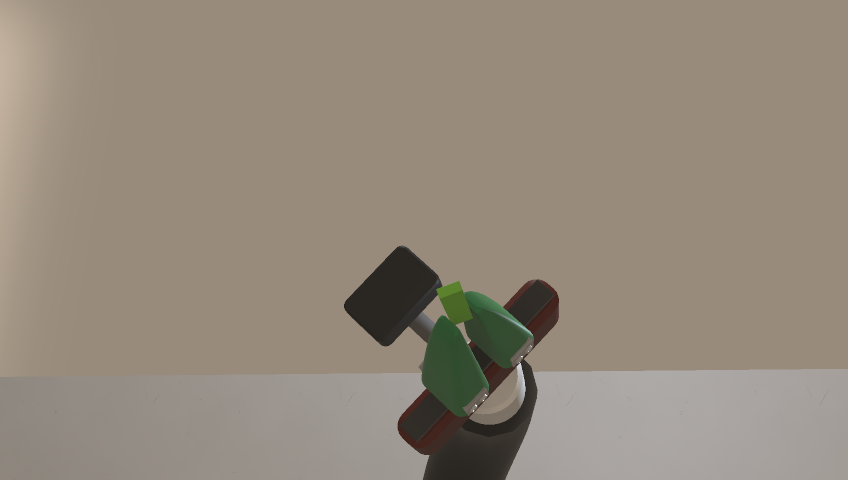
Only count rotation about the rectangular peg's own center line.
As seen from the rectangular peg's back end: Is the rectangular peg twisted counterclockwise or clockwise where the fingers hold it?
Counterclockwise
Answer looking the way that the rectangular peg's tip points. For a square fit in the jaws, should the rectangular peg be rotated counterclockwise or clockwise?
Clockwise
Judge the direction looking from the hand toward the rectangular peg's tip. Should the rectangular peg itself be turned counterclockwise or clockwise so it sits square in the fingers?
Clockwise
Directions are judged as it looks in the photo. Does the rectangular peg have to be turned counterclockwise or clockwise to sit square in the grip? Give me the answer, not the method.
Counterclockwise
